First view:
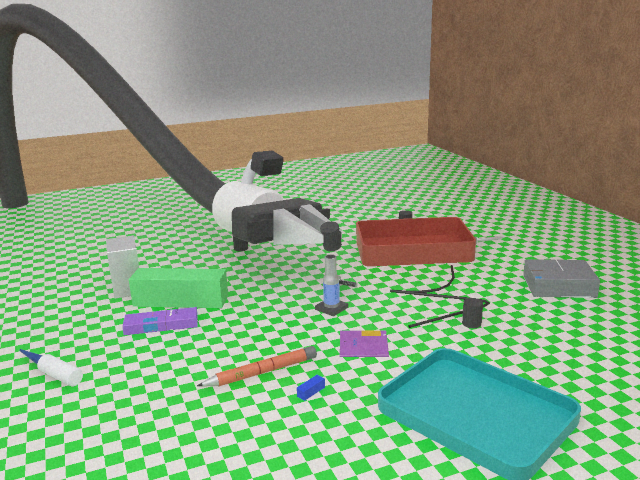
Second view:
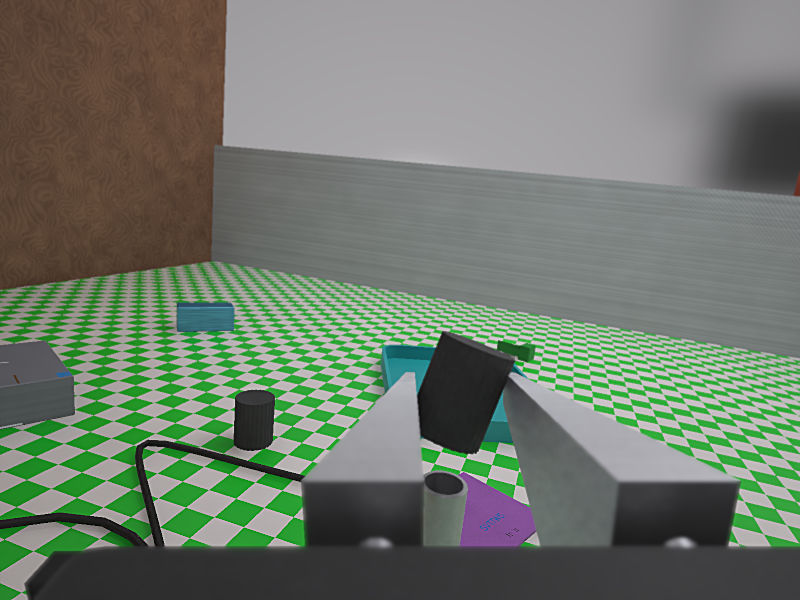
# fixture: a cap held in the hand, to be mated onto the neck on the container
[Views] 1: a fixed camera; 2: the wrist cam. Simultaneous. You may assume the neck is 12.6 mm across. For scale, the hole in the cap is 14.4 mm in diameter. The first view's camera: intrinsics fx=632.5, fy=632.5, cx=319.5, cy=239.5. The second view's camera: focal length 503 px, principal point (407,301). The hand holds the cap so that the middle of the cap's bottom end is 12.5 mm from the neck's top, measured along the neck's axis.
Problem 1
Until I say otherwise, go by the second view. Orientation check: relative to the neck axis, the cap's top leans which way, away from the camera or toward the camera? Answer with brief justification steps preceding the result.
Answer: If it were straight, the cap would be seen about 64° from end-on
It's seen about 75° from end-on
Its top leans 75 - 64 = 11° away from the camera, so its bottom points toward the camera
So: Away

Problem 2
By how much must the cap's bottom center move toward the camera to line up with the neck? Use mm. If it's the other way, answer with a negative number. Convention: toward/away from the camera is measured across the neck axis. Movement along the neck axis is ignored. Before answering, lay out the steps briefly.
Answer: The second view: bottom at (442,435), neck at (443,483)
The first view: bottom at (332,245), neck at (330,256)
Let g be the gap along the axis, d the offset away from the second view's camera, and s the offset to the right in the second view
s ≈ -2.0 mm
In the second view it looks 11.4 mm out along the axis: 0.86 g + 0.51 d = 11.4
In the first view it looks 11.5 mm out along the axis: 0.92 g - 0.33 d - 0.21 s = 11.5
Solving: g = 12.5 mm, d = 1.3 mm
So: 1.3

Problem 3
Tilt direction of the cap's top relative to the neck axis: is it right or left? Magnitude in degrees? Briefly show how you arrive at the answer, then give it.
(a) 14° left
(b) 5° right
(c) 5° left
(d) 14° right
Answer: Bottom at (442,435)
20 mm back along its center line: (471,363)
If it were straight, that would be at (452,361)
The difference has a component of 19.5 px right
At about 4.0 px/mm, that's 19.5 / 4.0 = 4.9 mm
Its top leans asin(4.9 / 20) = 14° that way, so its bottom points left
So: d
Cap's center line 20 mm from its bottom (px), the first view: (330,230)
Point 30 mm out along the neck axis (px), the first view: (329,230)
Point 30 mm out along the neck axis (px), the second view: (458,373)
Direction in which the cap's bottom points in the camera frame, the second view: [-0.36, 0.93, 0.06]
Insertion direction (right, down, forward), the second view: [-0.11, 0.97, 0.21]
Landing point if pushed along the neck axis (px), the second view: (436,479)
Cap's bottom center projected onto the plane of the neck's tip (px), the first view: (332,256)
